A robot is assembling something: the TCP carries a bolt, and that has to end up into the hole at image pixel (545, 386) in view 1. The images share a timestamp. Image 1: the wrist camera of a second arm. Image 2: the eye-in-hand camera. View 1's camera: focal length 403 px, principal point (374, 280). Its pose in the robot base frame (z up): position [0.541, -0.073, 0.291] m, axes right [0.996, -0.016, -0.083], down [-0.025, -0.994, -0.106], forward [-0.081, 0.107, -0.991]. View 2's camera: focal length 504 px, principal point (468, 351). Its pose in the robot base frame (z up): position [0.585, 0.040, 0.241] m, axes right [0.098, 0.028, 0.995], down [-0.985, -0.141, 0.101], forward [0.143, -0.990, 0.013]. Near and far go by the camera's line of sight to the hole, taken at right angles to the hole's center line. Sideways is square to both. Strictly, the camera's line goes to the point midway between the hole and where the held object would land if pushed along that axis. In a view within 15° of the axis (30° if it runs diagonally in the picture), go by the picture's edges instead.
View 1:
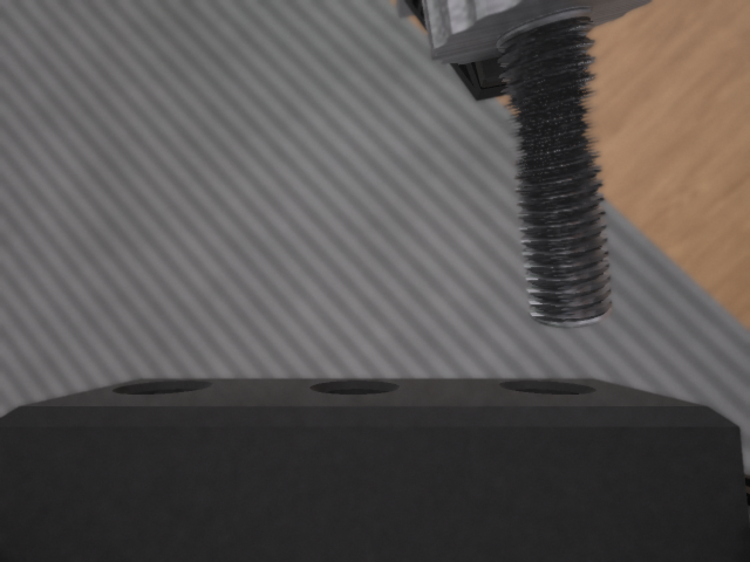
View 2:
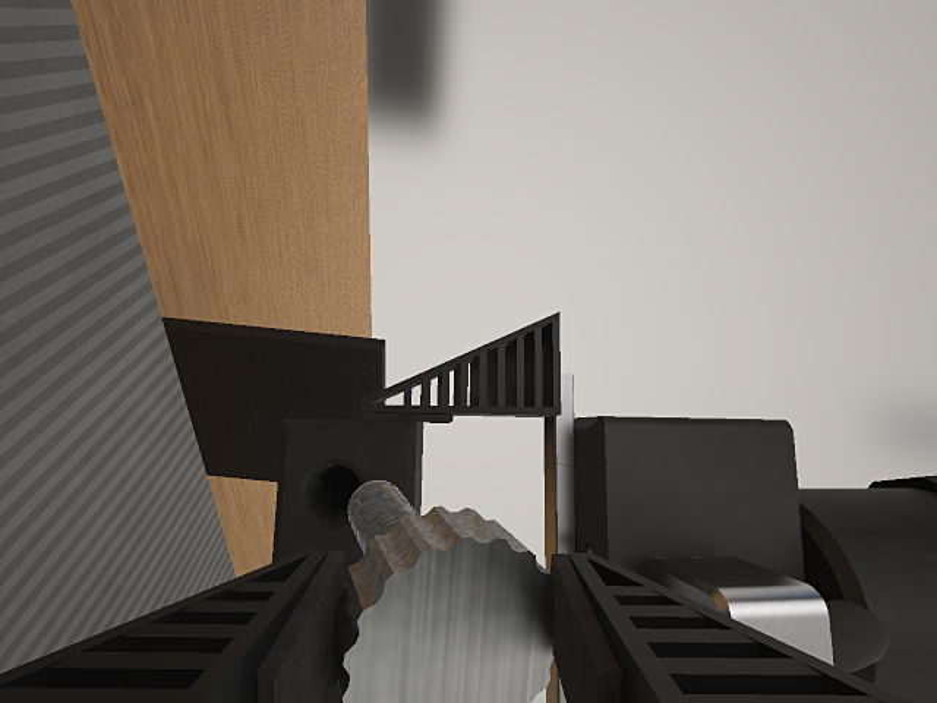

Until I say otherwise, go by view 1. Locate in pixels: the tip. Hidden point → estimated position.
(568, 313)
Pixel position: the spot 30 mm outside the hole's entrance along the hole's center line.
(537, 224)
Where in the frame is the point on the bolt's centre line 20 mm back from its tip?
(556, 182)
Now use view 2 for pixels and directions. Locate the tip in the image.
(374, 505)
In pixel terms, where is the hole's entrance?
(332, 493)
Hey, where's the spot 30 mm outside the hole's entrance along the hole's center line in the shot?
(292, 513)
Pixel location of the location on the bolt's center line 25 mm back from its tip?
(406, 558)
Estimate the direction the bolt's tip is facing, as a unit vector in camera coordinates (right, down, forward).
[-0.38, -0.07, 0.92]
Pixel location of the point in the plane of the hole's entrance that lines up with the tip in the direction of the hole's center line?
(383, 497)
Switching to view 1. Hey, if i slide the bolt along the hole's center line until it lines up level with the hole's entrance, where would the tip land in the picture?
(573, 399)
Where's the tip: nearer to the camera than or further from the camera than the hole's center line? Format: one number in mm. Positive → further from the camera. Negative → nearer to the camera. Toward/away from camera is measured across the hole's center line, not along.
-11.5
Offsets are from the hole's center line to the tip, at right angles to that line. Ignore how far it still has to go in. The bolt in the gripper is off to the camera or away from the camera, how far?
To the camera, 11.5 mm.
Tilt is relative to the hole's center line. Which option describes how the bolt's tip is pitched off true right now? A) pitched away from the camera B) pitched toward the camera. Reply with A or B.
A
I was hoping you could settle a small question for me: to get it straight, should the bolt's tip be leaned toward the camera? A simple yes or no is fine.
Yes
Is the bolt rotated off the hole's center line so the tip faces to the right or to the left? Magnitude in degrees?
3 degrees right
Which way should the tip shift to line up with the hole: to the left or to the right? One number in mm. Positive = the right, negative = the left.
-4.2
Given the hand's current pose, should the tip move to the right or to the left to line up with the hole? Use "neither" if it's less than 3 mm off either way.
Left
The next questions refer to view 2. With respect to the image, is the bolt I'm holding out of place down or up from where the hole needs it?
down
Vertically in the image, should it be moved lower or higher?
Higher
